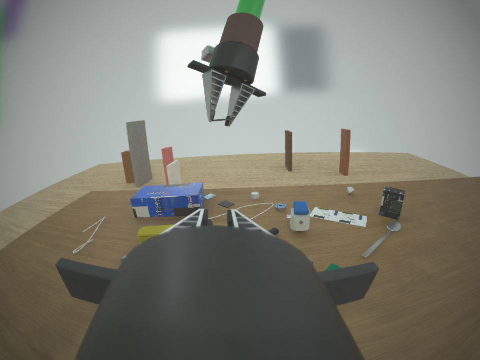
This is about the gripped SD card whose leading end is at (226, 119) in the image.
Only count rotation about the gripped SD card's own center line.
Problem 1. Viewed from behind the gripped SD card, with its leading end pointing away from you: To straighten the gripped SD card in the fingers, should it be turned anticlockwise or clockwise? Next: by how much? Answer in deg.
Anticlockwise, 20.1°
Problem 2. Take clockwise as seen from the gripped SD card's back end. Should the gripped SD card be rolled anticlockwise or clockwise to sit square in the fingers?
Anticlockwise
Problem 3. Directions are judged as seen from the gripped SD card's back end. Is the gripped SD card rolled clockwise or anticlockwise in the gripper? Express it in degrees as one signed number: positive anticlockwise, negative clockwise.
-20.1
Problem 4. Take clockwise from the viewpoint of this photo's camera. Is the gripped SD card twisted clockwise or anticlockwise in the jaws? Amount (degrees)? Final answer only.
Anticlockwise, 20.1°
